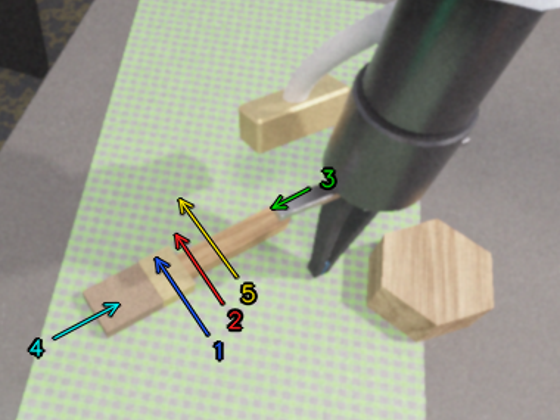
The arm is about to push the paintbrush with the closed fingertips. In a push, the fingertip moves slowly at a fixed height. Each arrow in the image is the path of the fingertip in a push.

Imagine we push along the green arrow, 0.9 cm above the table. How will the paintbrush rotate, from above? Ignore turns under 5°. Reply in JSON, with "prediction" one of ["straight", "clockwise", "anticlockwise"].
{"prediction": "straight"}
